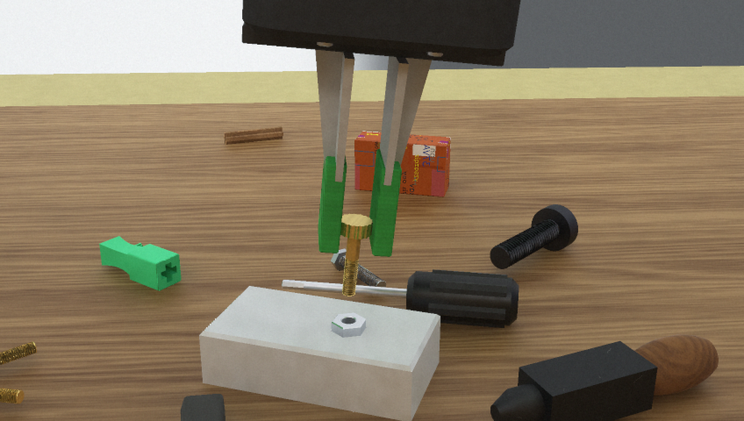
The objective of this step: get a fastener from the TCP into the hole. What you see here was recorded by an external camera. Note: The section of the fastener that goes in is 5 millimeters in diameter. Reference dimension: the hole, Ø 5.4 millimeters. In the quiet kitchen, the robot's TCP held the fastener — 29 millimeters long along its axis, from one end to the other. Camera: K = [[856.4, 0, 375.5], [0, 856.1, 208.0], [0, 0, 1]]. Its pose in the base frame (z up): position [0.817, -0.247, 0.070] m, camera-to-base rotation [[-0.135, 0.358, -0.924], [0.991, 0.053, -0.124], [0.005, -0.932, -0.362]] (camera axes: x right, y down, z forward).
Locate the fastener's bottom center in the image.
[348, 293]

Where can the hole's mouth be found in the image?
[348, 320]

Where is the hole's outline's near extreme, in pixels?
[348, 323]

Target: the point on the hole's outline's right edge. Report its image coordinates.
[355, 319]

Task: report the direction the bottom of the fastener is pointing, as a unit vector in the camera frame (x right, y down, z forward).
[-0.10, 0.93, 0.35]

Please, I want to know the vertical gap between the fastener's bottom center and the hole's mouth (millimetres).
11.0 mm

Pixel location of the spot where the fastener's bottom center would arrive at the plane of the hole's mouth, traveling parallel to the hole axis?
[348, 320]

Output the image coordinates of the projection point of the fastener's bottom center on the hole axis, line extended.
[348, 293]

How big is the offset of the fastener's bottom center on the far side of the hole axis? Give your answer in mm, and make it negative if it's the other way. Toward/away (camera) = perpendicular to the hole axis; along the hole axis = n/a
-0.1

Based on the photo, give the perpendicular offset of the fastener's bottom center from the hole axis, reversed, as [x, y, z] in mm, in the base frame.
[-0.1, 0.0, 0.0]

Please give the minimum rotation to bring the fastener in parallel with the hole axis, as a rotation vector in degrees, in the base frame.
[6, 1, 0]

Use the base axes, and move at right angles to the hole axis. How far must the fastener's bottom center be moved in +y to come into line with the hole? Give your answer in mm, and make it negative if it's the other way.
0.0

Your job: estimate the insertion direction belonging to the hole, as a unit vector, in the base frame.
[0.00, 0.00, -1.00]

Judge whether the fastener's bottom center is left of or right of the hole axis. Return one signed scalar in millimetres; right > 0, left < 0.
0.0

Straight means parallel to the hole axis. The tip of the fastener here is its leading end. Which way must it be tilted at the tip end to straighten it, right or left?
right

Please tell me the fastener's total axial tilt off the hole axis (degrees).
6 degrees
